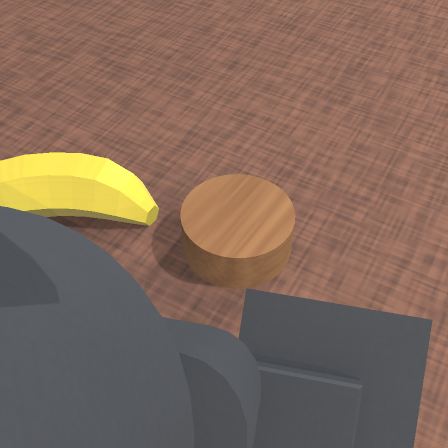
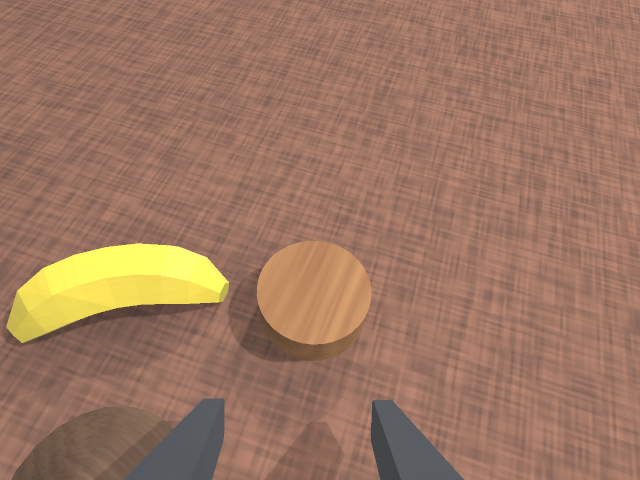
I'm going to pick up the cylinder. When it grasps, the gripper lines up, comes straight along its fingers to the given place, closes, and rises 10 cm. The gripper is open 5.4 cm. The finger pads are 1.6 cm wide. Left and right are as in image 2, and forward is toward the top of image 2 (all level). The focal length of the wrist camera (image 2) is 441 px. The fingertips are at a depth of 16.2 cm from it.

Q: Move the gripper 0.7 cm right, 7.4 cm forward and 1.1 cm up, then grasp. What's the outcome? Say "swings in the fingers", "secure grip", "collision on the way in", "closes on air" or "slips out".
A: closes on air
